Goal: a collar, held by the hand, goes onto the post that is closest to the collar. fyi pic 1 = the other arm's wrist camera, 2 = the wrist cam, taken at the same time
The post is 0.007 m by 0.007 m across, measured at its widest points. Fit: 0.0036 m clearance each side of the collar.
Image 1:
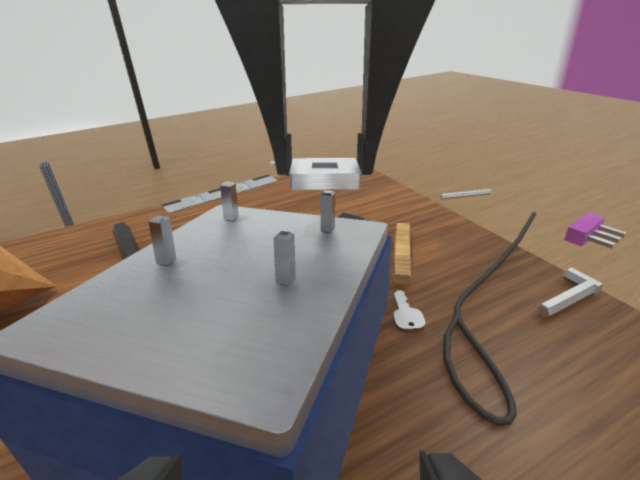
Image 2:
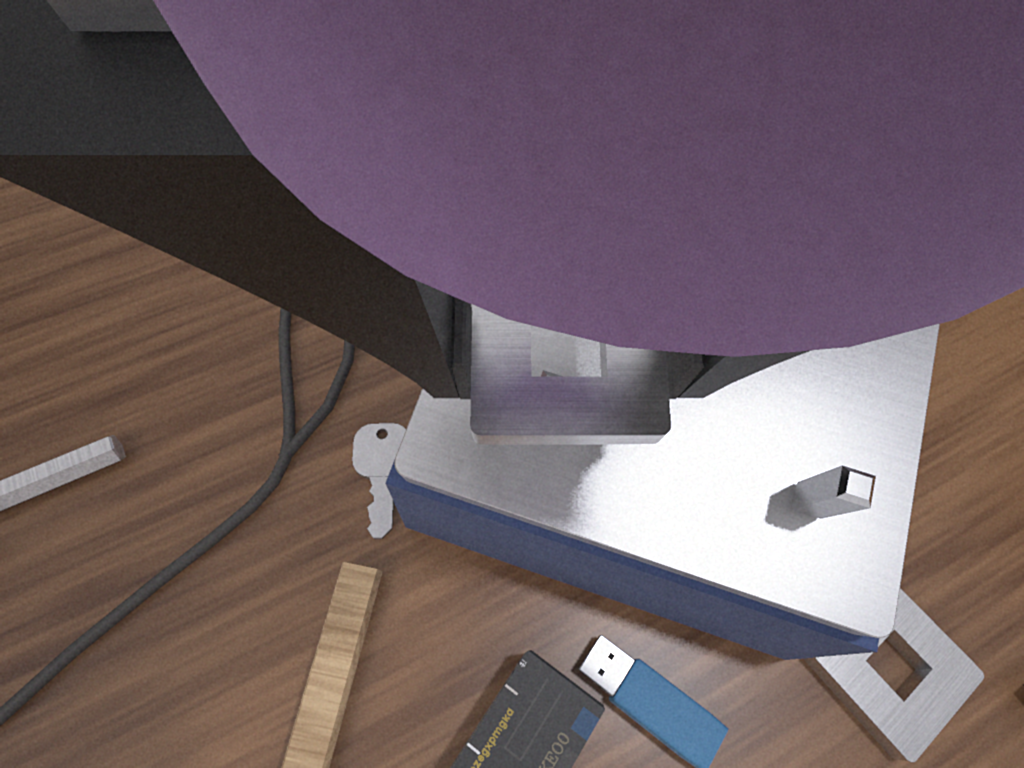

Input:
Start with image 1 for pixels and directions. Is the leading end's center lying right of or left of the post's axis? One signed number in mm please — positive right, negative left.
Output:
-1.8
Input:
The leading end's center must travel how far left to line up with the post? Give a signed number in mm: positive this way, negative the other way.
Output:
-1.8
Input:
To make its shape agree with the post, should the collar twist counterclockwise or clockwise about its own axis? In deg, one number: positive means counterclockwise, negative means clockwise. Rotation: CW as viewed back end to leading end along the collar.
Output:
-19
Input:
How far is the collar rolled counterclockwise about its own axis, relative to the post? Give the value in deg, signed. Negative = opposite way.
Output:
19
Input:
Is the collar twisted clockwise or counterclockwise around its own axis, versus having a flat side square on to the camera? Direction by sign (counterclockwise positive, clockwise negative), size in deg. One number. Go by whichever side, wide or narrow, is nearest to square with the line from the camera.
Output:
1
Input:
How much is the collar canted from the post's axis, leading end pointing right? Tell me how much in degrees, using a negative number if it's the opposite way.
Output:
0
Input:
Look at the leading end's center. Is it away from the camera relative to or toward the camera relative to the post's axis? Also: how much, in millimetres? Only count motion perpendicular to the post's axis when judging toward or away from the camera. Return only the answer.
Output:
toward, 4.4 mm
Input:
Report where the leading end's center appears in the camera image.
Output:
(324, 180)
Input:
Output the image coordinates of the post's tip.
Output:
(327, 191)
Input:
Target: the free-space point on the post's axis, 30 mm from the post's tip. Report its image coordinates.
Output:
(328, 138)
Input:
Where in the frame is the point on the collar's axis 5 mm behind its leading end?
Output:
(324, 171)
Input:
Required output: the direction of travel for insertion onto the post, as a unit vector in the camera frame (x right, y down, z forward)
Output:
[0.00, 0.92, 0.40]
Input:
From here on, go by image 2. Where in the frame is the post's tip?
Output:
(553, 387)
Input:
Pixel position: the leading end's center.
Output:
(565, 355)
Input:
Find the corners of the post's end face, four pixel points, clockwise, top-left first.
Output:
(546, 375), (567, 381), (560, 400), (540, 394)
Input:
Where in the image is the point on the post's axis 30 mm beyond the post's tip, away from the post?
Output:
(564, 335)
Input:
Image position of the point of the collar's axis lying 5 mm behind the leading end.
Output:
(567, 347)
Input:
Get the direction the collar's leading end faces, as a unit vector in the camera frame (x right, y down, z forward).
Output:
[0.00, 0.30, 0.95]
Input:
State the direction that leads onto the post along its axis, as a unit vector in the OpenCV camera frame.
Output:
[0.00, 0.30, 0.95]
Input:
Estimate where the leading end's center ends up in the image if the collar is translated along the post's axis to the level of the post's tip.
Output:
(562, 368)
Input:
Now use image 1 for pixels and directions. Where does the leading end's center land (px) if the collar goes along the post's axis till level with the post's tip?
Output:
(324, 194)
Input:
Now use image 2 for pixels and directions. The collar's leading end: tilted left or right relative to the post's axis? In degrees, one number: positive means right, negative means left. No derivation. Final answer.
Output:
0
